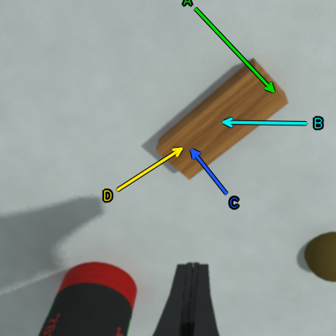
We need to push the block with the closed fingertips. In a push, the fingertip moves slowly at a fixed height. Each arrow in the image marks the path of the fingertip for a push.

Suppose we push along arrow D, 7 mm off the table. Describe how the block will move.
It slides along with almost no turn.

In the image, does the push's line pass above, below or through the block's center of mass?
Through it

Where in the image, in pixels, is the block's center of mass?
(219, 121)

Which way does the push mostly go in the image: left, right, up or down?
right
